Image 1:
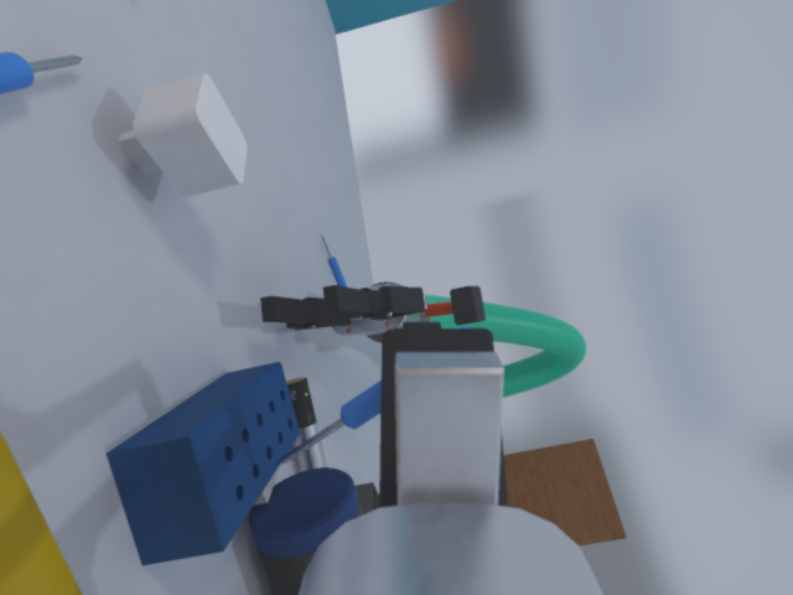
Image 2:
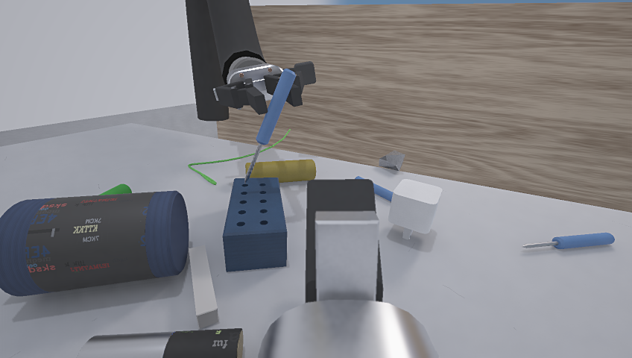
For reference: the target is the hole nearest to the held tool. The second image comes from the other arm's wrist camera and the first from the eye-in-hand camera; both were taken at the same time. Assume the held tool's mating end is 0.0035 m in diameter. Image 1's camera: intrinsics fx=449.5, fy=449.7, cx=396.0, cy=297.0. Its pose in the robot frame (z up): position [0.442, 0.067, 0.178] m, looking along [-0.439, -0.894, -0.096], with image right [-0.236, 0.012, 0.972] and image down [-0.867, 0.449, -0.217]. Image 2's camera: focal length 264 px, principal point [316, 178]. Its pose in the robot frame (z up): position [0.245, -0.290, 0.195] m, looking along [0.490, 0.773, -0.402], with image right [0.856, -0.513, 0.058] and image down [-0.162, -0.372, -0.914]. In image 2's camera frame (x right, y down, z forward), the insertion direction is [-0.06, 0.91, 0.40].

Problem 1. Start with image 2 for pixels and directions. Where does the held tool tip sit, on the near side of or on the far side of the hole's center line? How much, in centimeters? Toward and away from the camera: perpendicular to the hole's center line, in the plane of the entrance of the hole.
0.1 cm to the far side
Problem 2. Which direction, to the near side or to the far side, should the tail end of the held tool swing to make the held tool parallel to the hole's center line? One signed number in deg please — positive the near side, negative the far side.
+3
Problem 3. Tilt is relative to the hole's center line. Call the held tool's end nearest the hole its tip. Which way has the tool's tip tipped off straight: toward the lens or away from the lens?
Toward the lens, by 3°.
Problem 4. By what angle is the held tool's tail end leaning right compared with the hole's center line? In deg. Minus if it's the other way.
+23
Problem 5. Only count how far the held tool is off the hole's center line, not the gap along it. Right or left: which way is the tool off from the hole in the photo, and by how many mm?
Right, 1 mm
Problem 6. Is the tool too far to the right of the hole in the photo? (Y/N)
Y
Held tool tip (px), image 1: [275, 465]
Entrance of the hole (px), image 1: [255, 471]
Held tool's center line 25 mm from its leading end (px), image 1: [319, 436]
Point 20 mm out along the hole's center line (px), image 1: [299, 462]
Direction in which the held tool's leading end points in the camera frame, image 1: [-0.80, 0.56, 0.21]
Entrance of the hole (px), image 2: [244, 193]
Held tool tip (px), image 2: [244, 183]
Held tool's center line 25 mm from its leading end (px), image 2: [255, 158]
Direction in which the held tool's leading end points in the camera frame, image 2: [-0.42, 0.88, 0.22]
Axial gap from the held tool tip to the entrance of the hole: 0.9 cm
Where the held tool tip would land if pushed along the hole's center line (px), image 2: [245, 192]
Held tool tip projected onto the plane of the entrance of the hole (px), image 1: [254, 469]
